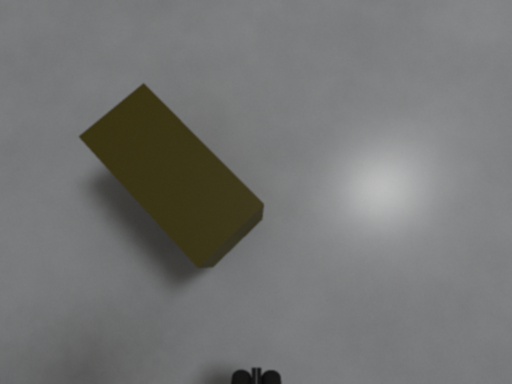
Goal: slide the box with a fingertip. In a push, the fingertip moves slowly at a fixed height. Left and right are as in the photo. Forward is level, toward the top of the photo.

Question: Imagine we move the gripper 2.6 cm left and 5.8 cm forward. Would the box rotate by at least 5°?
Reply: No.

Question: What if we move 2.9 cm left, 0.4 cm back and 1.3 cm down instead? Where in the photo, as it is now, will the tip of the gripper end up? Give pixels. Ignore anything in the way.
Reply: [184, 379]
